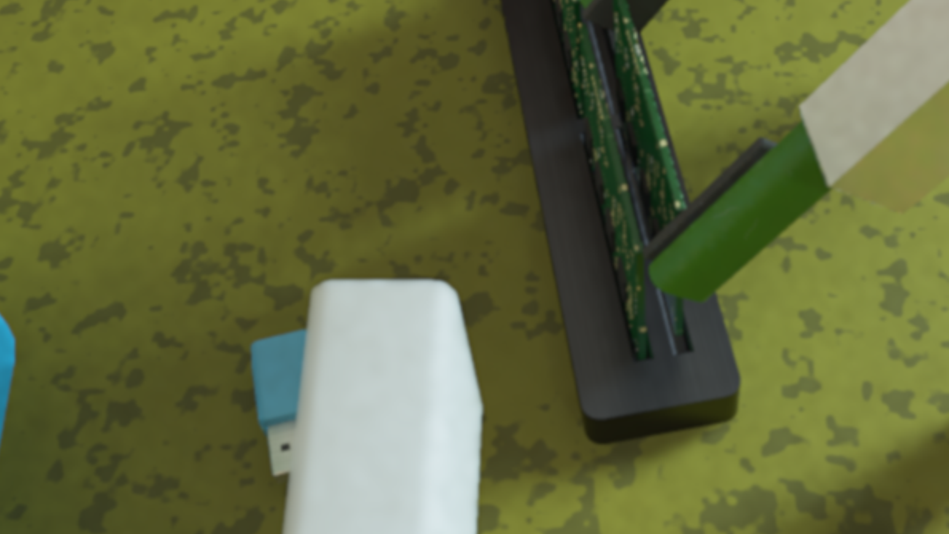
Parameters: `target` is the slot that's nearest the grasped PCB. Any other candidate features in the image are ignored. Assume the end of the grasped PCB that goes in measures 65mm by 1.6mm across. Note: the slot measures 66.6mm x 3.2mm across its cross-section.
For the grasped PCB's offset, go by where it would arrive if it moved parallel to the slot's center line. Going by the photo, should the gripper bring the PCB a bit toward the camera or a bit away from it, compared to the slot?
A bit away from the camera, 0.9 mm.

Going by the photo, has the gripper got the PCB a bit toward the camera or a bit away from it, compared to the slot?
A bit toward the camera, 0.9 mm.

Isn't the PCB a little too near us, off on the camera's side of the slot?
Yes

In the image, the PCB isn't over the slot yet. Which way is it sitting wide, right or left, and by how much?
Left, 0.9 mm
